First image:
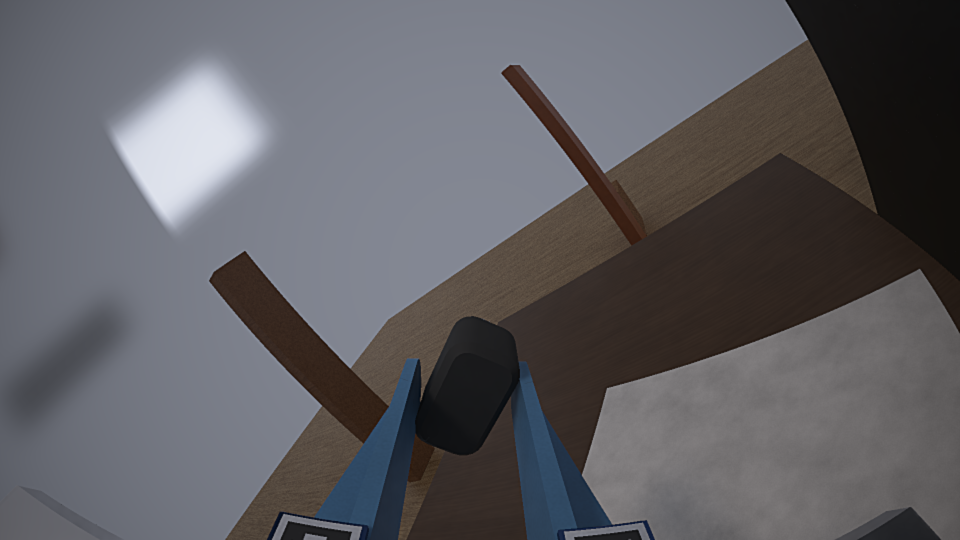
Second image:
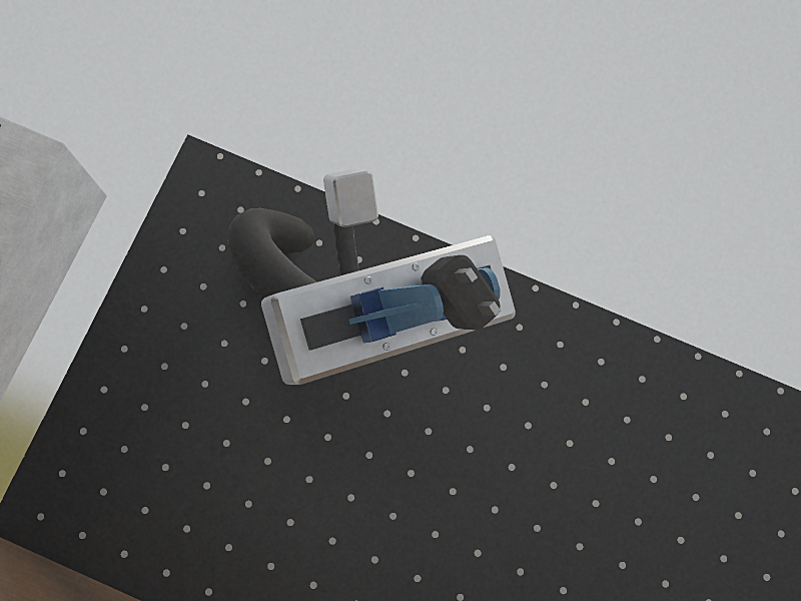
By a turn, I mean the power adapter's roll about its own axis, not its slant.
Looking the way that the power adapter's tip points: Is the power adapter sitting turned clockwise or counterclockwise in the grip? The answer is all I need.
clockwise

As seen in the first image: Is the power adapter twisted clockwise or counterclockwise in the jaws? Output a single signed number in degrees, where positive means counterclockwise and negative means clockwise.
-22.3

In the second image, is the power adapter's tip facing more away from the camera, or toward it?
toward

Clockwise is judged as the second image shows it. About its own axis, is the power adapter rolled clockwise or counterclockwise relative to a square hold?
counterclockwise
